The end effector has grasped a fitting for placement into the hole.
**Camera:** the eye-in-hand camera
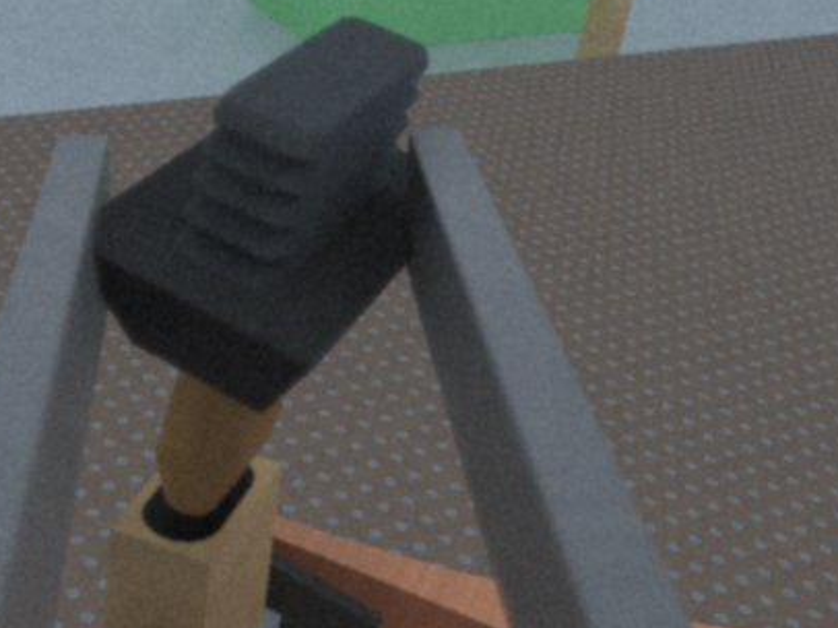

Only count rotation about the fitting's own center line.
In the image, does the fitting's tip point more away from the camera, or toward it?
away
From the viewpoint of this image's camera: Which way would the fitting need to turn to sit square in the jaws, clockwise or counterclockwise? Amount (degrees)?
counterclockwise, 28 degrees
